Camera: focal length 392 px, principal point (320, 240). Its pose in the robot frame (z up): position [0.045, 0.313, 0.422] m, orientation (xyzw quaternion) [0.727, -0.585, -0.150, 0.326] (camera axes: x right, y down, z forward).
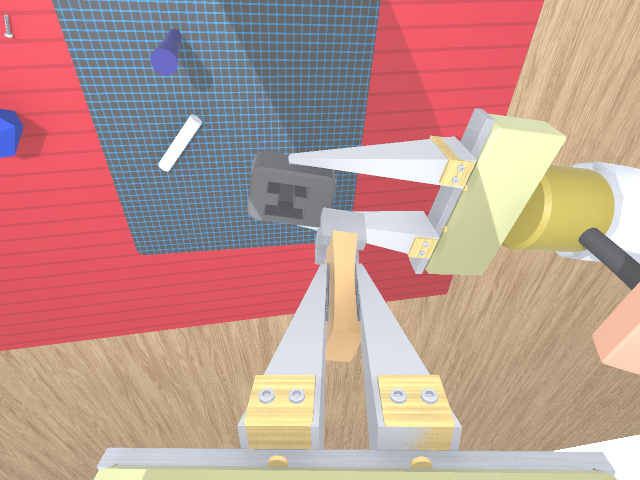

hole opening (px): (286, 202)
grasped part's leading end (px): (339, 224)
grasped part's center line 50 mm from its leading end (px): (340, 297)
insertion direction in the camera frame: [-0.03, -0.63, 0.78]
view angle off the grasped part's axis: 44°
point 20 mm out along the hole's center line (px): (284, 221)
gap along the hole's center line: 0.020 m
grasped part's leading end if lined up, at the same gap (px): (284, 221)
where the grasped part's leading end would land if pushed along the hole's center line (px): (336, 204)
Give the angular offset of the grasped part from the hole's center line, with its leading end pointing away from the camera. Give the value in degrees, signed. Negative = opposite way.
-7
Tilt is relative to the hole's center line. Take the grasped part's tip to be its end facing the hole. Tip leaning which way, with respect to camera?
Toward the camera.
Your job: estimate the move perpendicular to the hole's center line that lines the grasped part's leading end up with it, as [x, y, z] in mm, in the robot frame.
[-5.7, 29.8, -4.1]
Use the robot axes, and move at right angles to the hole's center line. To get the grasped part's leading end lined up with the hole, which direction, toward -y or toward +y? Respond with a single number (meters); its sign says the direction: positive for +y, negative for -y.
0.030
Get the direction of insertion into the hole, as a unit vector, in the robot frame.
[0.00, -0.14, -0.99]
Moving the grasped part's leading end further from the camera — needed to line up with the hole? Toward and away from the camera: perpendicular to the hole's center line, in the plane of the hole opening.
no
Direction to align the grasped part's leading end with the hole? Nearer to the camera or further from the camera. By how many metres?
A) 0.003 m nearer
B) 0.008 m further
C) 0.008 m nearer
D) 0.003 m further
A
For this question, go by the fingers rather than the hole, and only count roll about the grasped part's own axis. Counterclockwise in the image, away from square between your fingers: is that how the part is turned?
No
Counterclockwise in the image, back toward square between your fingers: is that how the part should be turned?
Yes
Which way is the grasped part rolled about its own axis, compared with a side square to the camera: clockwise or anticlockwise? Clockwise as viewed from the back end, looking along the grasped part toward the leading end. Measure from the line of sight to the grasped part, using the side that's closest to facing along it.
clockwise
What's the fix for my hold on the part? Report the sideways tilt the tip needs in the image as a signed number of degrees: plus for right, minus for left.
-3°
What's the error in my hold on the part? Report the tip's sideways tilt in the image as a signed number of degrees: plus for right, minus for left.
3°
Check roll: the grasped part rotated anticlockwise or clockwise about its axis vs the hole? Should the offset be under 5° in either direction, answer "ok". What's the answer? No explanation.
ok
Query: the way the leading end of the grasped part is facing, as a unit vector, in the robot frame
[0.14, -0.15, -0.98]
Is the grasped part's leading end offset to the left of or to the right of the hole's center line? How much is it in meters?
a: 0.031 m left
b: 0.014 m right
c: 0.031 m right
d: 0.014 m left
c
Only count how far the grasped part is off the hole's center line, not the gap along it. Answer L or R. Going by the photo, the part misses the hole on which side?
R
